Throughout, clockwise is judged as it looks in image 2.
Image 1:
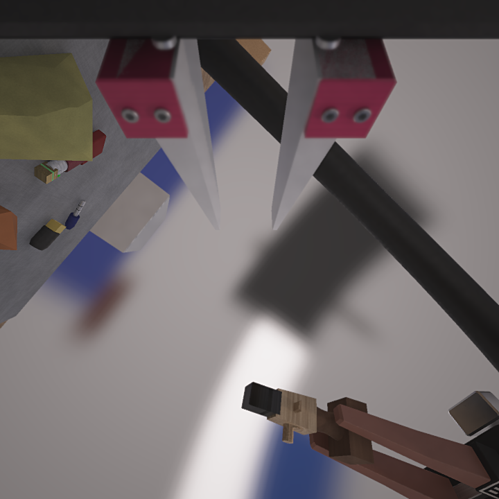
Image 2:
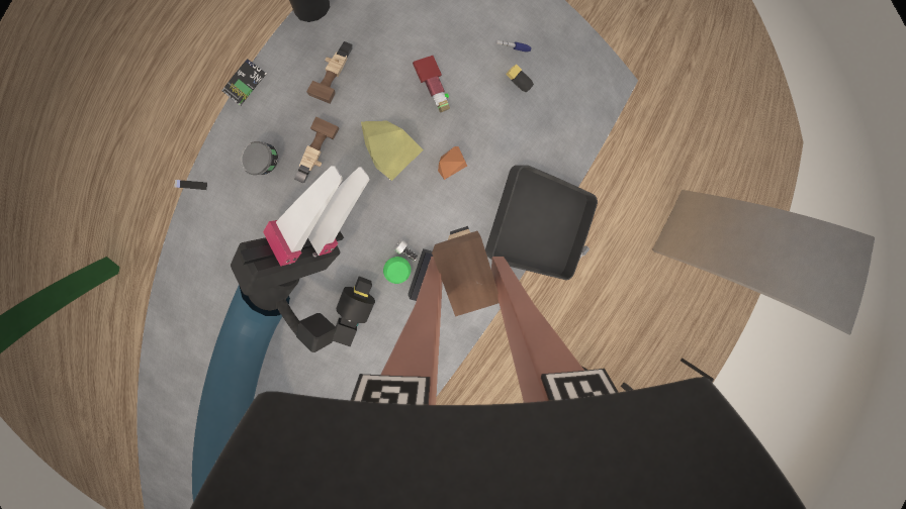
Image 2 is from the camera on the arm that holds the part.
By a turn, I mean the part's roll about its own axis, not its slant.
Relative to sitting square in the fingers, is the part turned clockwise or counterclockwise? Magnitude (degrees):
Counterclockwise, 18 degrees
